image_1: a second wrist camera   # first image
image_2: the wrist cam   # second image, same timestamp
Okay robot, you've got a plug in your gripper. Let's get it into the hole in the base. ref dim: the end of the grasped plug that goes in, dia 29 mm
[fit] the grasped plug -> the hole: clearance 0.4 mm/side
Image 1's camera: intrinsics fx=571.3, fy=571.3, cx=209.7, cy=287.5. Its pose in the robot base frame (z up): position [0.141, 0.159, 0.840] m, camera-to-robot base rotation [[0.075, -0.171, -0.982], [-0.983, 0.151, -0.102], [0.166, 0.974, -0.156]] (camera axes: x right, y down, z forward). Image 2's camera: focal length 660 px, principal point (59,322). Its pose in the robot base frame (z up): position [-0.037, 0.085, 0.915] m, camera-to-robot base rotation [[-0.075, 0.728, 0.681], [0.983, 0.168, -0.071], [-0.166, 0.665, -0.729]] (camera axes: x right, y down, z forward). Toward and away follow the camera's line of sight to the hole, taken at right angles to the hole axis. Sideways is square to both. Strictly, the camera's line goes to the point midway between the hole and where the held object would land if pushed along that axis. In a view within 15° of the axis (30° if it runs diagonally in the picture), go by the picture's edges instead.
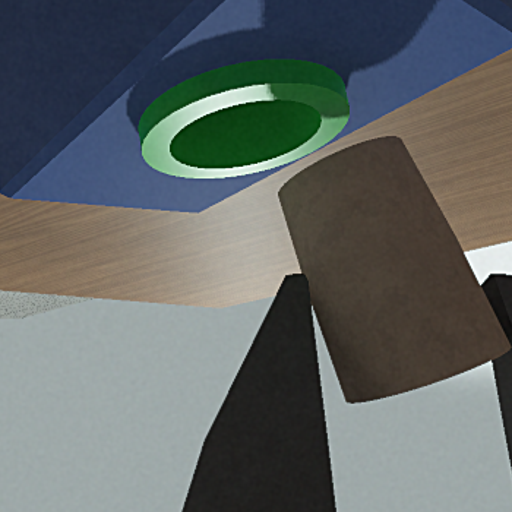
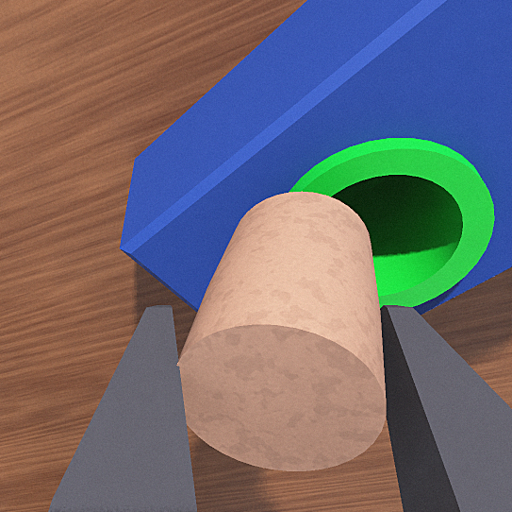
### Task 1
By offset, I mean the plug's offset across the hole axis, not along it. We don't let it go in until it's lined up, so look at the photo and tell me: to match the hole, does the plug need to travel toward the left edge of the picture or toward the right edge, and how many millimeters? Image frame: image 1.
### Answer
Toward the left edge, 16.4 mm
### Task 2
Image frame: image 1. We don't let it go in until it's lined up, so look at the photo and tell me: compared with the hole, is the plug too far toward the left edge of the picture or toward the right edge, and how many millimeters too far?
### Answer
Toward the right edge, 16.4 mm
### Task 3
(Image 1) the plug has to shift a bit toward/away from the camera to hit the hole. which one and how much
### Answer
toward, 5.3 mm
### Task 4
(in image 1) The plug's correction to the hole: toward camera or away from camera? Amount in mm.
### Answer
Toward camera, 5.3 mm.
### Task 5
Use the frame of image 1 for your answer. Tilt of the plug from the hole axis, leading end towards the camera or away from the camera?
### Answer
Towards
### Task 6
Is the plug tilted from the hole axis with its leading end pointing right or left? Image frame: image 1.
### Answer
Left
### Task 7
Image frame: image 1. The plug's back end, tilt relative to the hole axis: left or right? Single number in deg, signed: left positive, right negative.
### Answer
-10
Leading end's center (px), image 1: (338,170)
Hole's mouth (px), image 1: (245,138)
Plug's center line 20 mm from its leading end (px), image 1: (378,264)
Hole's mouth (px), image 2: (379,240)
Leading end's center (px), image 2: (298,249)
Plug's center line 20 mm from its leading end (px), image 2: (288,313)
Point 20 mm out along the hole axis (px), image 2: (400,303)
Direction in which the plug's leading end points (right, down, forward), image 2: [0.35, -0.63, 0.70]
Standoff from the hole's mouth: 8.7 mm
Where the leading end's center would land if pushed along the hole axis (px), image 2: (294,224)
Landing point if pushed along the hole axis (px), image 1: (329,128)
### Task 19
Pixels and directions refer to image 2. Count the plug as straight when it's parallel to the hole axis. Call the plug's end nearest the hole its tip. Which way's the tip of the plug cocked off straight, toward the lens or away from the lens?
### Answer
Away
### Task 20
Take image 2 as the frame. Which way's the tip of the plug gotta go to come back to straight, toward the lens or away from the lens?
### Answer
Toward
